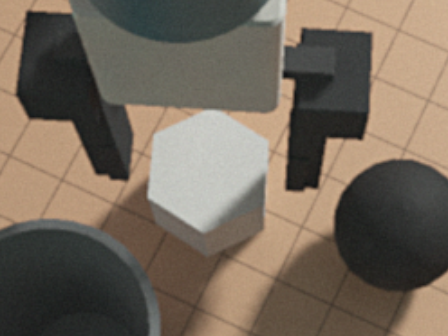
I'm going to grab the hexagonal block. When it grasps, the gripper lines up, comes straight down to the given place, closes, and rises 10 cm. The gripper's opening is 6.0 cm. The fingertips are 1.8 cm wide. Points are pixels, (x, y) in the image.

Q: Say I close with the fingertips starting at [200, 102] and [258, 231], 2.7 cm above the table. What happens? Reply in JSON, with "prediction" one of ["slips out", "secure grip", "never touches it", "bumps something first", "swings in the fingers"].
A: {"prediction": "secure grip"}
